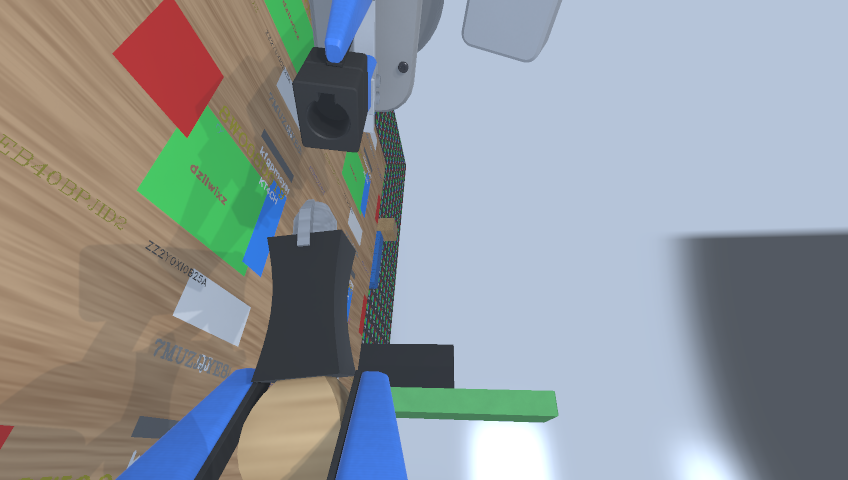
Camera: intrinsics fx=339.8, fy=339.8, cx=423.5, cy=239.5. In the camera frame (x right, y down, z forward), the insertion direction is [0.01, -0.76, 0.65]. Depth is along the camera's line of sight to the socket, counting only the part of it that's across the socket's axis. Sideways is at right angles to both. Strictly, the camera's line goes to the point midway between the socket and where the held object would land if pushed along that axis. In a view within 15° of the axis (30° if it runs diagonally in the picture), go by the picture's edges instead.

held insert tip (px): x=316, y=207
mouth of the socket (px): x=328, y=120
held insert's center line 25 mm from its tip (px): x=311, y=302
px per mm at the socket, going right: 3.8
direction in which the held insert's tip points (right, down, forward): [-0.09, -0.91, 0.40]
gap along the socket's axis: 24.6 mm
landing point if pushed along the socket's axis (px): x=333, y=151
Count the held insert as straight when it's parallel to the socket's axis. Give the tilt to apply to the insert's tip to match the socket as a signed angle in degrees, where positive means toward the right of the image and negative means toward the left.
+12.2°
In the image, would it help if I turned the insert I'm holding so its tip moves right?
Yes
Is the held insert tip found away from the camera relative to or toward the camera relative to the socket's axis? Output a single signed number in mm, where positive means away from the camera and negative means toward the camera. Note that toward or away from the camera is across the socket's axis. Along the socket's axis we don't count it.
9.5
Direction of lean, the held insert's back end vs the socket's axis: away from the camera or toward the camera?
away
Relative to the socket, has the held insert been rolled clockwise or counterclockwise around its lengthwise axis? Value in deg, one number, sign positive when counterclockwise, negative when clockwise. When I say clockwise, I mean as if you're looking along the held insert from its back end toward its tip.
11.5
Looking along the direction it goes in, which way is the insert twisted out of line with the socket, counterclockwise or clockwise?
It's twisted 11.5° counterclockwise out of line.
